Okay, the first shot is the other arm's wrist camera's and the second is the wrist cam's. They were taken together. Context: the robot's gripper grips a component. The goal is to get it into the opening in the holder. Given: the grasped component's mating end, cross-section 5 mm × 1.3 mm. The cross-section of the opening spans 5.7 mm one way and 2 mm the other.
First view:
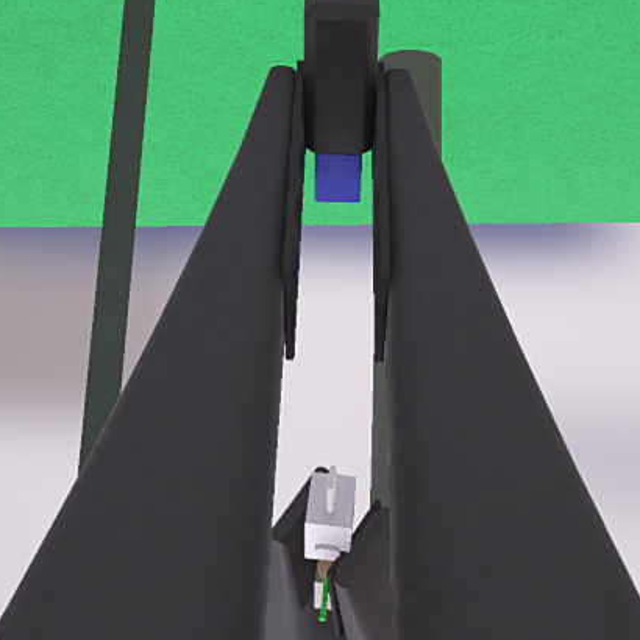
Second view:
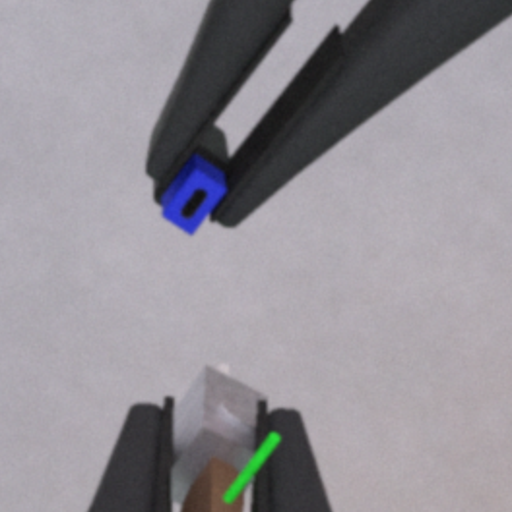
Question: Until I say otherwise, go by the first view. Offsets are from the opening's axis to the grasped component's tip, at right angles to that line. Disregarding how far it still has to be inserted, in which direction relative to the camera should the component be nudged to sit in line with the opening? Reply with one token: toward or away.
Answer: away

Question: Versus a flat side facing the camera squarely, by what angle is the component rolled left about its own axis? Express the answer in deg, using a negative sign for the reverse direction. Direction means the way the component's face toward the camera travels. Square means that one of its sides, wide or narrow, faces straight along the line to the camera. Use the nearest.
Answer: 5

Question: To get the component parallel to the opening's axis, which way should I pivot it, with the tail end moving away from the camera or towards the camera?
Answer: towards

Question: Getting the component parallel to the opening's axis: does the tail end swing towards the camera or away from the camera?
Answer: towards

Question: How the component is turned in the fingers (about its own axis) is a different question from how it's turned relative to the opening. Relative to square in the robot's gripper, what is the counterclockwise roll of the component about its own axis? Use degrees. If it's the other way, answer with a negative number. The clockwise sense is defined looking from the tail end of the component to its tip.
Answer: -29

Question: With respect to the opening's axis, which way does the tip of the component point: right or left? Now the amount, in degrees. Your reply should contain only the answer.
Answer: 0°

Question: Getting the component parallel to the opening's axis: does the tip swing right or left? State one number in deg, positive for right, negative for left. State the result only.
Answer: 0

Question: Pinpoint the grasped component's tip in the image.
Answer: (331, 477)

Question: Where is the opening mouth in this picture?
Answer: (338, 181)

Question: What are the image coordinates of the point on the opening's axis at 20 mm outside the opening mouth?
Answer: (335, 281)

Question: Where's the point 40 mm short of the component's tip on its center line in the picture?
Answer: (329, 580)

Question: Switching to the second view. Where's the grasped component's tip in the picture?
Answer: (215, 377)

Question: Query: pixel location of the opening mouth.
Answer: (193, 203)

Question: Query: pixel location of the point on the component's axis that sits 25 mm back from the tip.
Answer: (210, 499)

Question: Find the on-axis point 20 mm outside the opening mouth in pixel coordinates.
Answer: (197, 246)

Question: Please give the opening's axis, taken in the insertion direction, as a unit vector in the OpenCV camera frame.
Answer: [-0.03, -0.48, 0.87]

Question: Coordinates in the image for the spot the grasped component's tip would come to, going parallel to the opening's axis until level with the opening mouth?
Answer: (199, 196)

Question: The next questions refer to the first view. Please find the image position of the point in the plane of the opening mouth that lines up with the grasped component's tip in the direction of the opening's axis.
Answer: (338, 188)

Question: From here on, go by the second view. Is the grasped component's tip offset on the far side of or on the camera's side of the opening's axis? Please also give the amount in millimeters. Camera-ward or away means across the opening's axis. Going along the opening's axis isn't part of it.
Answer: camera's side, 1.1 mm

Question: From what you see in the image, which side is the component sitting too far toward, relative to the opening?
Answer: The right
